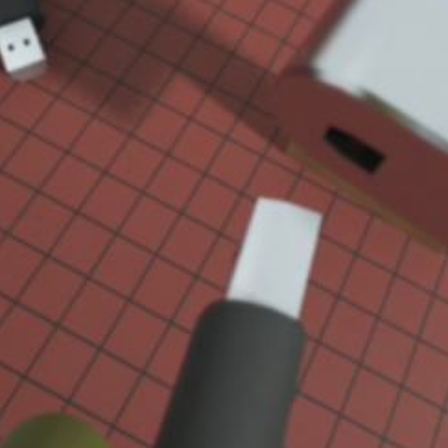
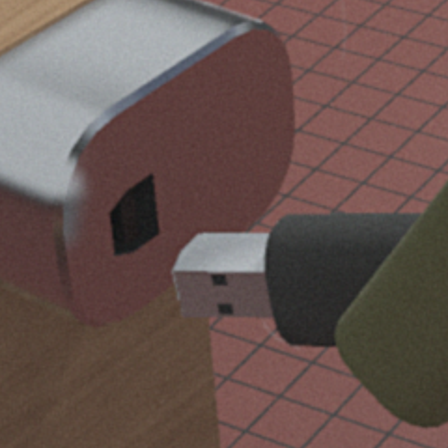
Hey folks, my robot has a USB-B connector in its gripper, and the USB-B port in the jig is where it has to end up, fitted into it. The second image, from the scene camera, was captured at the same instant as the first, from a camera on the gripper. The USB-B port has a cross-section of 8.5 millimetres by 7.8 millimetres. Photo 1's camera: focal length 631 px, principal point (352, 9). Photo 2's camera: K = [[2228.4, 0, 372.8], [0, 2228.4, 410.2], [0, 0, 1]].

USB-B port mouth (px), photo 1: (352, 149)
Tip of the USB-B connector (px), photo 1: (282, 215)
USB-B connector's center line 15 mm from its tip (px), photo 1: (243, 353)
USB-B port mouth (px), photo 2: (134, 218)
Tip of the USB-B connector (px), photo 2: (190, 280)
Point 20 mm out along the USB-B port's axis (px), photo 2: (272, 274)
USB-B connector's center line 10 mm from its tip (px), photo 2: (271, 280)
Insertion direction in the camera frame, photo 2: [-0.81, -0.35, 0.48]
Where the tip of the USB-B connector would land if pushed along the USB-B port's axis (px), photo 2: (119, 250)
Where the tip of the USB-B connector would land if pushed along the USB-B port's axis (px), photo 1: (328, 142)

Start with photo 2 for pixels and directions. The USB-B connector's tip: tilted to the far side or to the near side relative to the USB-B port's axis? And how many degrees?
5° to the near side

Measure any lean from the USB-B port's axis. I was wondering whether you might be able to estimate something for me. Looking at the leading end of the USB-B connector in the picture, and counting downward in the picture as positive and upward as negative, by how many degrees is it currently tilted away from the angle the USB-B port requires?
+20°

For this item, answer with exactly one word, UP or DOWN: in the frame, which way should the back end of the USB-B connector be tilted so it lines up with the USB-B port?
DOWN

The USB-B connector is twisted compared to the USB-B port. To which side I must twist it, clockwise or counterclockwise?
Counterclockwise

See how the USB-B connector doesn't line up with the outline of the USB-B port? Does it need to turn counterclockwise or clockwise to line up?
counterclockwise
